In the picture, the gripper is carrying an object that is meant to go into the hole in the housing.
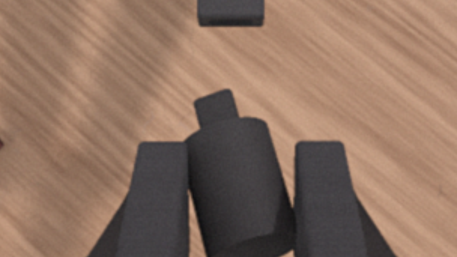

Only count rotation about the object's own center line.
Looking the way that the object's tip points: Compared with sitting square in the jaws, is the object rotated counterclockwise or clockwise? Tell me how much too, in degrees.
counterclockwise, 14 degrees
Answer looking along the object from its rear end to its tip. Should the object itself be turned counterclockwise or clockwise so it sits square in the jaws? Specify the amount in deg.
clockwise, 14 degrees
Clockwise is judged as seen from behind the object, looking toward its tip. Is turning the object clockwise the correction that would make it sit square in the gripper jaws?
yes
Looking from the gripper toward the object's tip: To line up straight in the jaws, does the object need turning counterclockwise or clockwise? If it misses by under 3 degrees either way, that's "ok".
clockwise
